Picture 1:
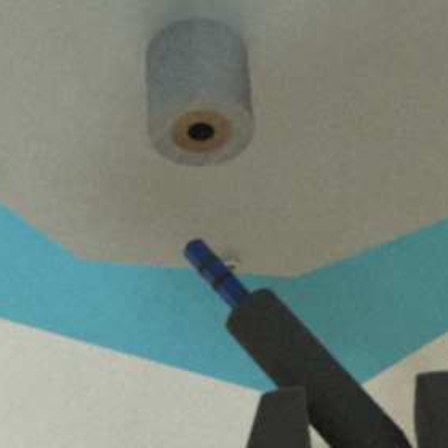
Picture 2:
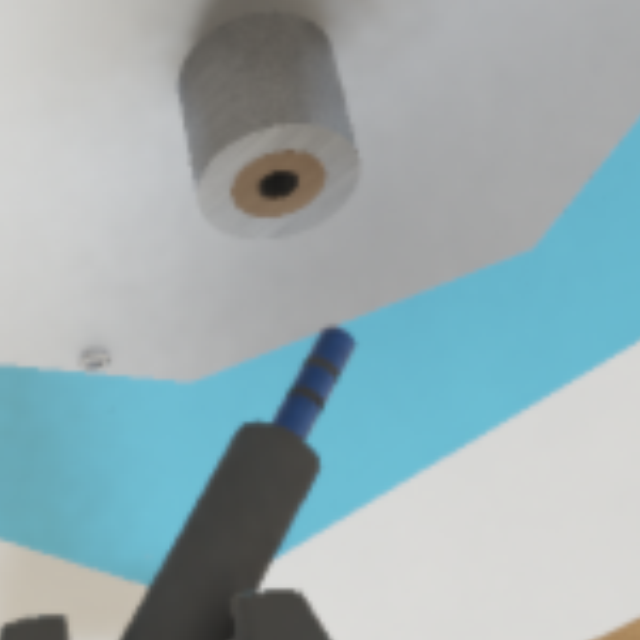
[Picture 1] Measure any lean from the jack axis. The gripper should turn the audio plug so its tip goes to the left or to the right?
So the tip goes to the right.
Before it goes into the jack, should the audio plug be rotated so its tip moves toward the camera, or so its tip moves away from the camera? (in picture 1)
It should be rotated so its tip moves toward the camera.
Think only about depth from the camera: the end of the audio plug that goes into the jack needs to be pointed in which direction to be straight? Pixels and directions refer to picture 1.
Toward the camera
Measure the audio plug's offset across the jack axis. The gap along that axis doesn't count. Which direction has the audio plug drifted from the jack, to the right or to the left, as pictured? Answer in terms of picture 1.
It has drifted to the left.
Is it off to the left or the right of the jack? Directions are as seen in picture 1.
left
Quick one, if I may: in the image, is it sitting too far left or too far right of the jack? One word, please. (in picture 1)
left
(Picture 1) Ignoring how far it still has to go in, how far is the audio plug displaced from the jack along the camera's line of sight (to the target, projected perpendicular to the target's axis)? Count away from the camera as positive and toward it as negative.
+1.3 mm
